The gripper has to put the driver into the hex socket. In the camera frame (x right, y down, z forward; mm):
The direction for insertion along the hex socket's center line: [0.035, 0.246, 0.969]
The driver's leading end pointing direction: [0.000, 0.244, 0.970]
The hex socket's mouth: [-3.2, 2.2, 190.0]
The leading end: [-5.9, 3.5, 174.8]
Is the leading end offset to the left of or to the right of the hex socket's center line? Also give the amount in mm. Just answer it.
2.2 mm left
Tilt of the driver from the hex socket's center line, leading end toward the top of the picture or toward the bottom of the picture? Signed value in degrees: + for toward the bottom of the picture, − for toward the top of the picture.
0
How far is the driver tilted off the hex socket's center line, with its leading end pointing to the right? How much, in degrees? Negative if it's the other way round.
-2
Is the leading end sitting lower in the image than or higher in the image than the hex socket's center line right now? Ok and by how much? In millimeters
5.1 mm lower
